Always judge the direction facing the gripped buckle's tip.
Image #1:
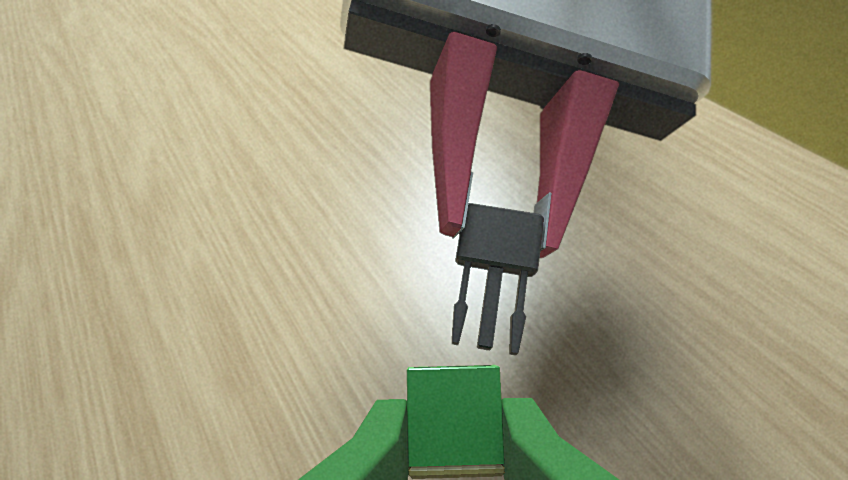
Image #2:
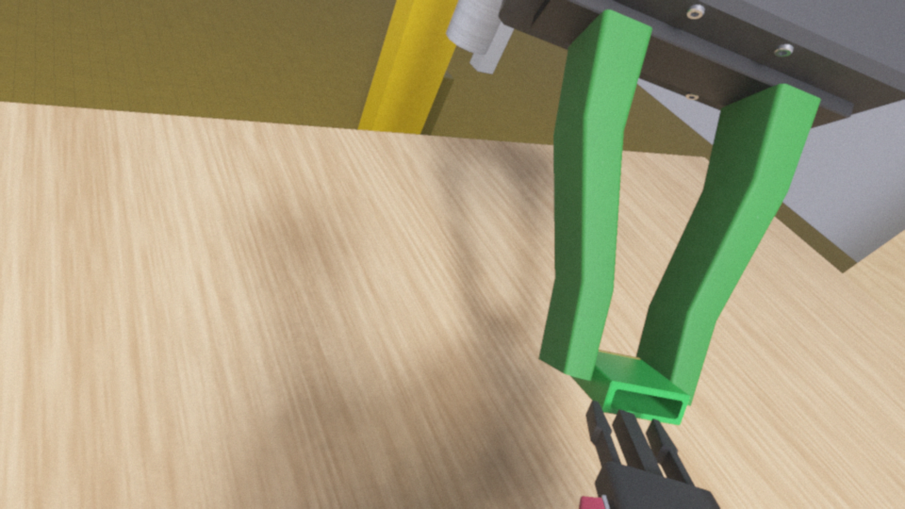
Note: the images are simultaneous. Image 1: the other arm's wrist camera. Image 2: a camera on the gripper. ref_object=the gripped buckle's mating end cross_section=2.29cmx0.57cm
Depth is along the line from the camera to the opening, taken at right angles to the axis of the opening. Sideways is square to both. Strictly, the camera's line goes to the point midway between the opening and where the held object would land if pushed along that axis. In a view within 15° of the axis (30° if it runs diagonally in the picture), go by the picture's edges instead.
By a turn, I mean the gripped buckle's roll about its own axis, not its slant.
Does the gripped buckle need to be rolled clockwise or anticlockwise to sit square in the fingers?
Clockwise
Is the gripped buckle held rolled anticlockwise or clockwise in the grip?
Anticlockwise
